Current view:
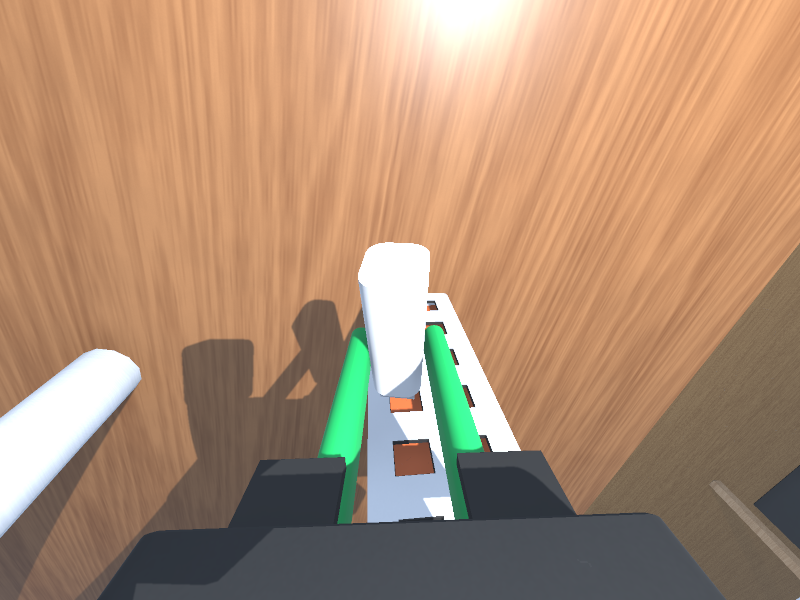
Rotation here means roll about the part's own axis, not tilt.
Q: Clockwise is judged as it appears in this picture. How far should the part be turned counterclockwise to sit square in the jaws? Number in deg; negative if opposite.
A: 7

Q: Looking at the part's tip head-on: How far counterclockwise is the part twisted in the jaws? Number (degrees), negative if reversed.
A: 7

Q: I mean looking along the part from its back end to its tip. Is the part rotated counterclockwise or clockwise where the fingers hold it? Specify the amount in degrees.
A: Clockwise, 7°
